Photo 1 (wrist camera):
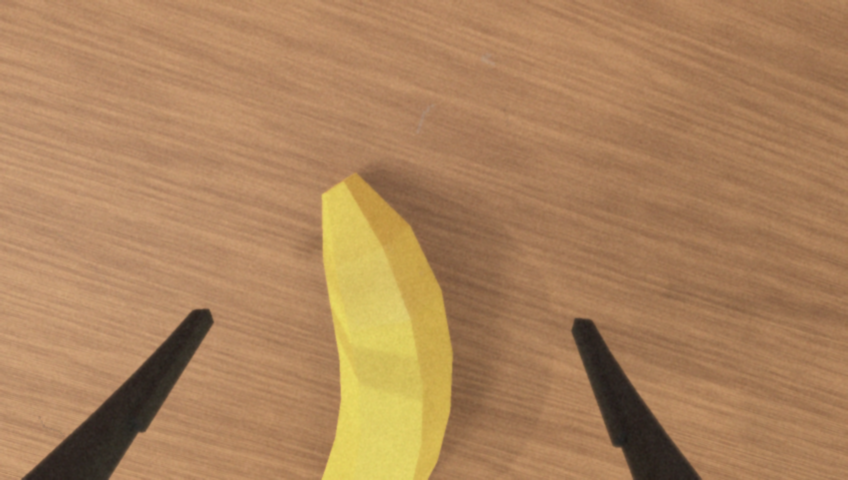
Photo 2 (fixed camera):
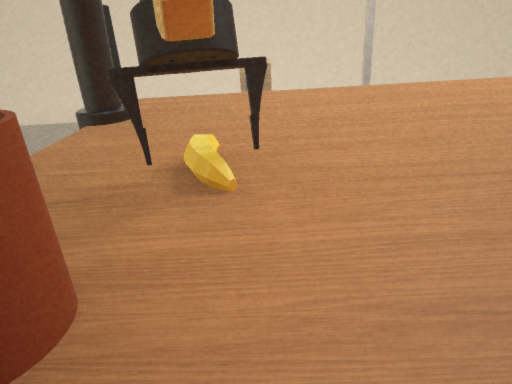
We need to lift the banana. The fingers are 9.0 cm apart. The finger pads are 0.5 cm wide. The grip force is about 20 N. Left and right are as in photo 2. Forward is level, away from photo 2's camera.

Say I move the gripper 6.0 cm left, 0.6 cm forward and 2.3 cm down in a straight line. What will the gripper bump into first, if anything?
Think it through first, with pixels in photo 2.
Path of the gripper's tip: (205, 157) to (143, 182)
Height above the table: 2.2 cm to 0.0 cm
After 3.4 cm, a finger hits the banana at (221, 160).
Answer: The banana
